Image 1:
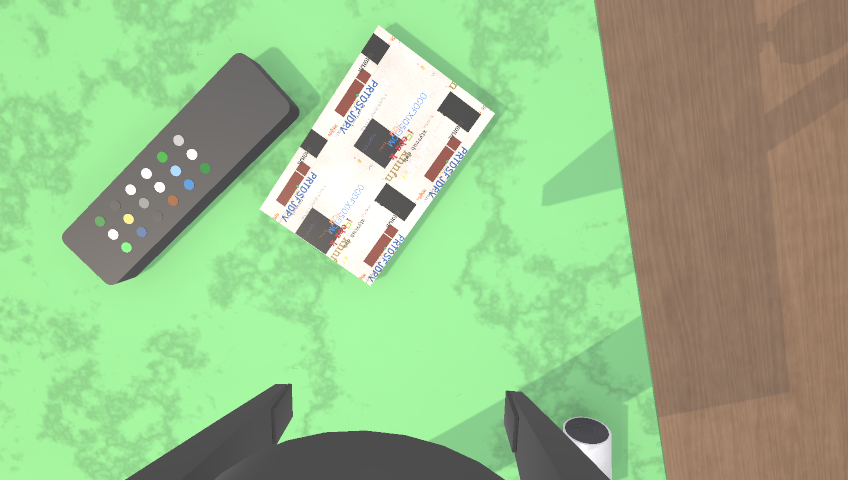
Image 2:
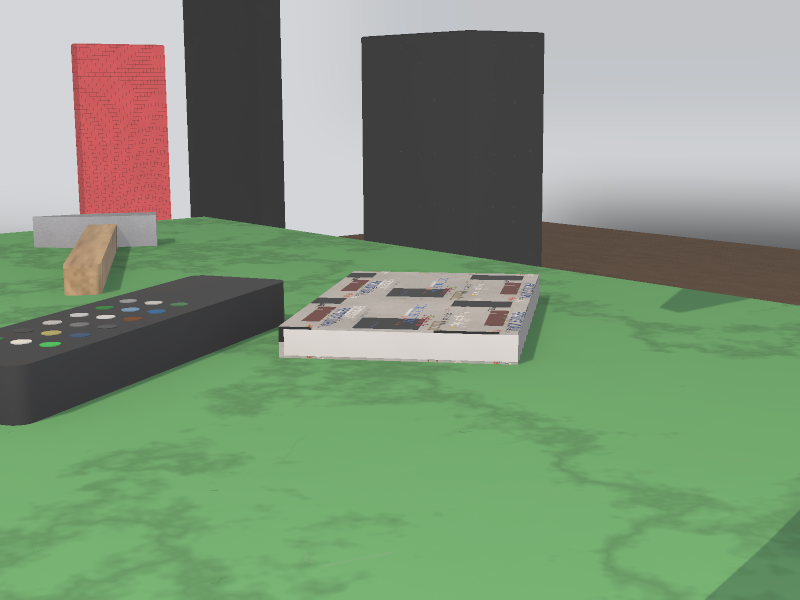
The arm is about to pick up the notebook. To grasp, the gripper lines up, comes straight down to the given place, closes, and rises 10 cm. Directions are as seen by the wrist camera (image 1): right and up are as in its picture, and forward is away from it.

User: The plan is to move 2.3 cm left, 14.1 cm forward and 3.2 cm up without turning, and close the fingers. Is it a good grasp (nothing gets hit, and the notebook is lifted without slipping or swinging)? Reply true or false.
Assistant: false

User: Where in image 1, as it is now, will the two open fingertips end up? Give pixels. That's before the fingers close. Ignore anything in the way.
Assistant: [327, 274] and [431, 276]

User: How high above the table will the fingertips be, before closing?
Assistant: 0.8 cm

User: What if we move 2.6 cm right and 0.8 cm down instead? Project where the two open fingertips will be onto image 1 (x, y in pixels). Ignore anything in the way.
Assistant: [364, 421] and [577, 428]

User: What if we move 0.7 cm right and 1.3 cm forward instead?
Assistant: [321, 386] and [515, 392]

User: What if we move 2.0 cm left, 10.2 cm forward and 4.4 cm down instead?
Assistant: [316, 404] and [438, 408]

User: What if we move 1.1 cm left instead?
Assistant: [262, 399] and [473, 406]
